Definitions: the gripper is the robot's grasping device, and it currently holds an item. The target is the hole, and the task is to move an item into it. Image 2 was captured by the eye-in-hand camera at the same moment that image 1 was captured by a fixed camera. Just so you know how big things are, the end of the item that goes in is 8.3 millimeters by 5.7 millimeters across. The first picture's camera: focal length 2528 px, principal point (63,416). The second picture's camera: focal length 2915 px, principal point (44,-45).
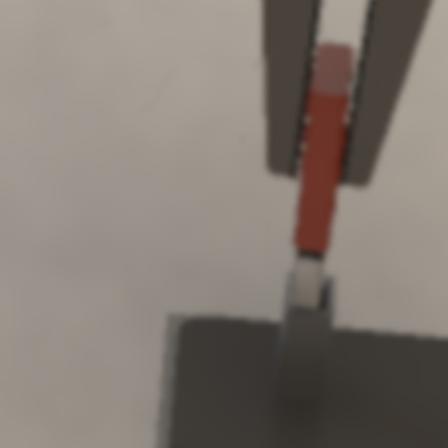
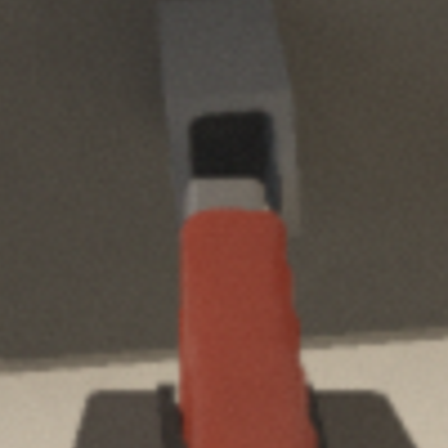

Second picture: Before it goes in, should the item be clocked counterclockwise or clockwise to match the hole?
counterclockwise
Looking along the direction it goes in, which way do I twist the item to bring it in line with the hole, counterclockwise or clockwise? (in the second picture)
Twist it 5° counterclockwise.
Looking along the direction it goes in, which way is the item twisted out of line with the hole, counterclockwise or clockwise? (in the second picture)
It's twisted 5° clockwise out of line.
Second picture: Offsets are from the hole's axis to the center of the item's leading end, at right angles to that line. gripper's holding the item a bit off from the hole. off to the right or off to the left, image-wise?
to the left
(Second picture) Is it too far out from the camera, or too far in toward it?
Too far out from the camera, 3.5 mm.
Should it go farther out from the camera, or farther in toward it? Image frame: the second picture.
Farther in toward the camera, 3.5 mm.
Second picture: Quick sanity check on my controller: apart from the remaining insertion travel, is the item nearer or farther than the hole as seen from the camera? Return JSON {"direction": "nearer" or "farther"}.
{"direction": "farther"}
